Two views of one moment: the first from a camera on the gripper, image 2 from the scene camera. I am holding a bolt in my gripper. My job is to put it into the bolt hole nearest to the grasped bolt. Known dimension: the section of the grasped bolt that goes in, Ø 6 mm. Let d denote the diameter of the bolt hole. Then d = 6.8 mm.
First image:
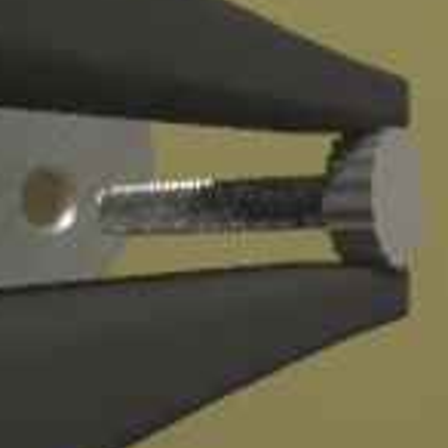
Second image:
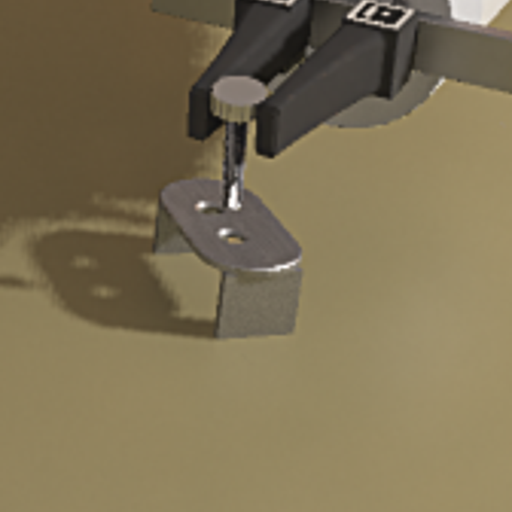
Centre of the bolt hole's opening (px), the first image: (49, 199)
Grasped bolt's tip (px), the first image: (110, 211)
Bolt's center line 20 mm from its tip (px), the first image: (263, 204)
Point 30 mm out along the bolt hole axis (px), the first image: (237, 194)
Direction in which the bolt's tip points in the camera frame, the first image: [-0.92, 0.04, 0.40]
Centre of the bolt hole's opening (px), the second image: (233, 236)
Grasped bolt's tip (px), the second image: (230, 203)
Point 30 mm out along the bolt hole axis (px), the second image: (246, 133)
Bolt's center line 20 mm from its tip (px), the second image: (235, 141)
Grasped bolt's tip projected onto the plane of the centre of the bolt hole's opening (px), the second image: (226, 235)
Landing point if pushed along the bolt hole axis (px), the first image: (56, 212)

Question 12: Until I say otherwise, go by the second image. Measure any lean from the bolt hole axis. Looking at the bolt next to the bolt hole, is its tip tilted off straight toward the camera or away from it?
Its tip is tilted off away from the camera.

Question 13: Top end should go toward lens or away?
away

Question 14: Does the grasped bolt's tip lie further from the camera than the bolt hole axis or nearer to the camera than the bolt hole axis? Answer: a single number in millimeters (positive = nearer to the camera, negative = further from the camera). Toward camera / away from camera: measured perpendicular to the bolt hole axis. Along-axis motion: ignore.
0

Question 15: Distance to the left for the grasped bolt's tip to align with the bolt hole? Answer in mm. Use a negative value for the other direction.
-2

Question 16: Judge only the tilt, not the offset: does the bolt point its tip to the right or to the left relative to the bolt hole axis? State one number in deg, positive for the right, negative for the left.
2

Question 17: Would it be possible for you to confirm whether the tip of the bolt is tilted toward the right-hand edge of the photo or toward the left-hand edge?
It is tilted toward the right-hand edge.
